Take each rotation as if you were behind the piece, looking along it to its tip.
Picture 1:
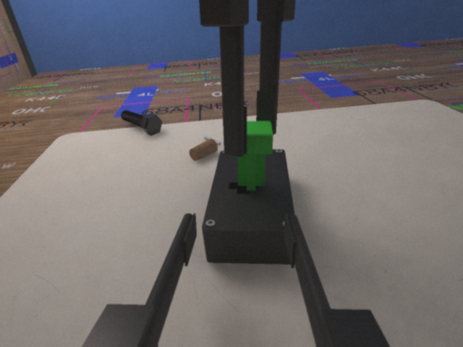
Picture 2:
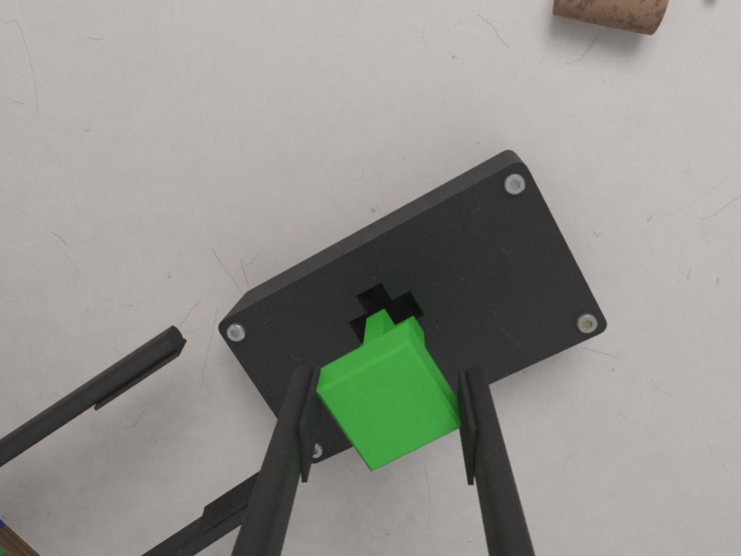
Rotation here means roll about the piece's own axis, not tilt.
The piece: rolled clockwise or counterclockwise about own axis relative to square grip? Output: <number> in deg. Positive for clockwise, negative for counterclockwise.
-30.6
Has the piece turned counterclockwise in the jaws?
Yes
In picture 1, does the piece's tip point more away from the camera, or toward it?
Away
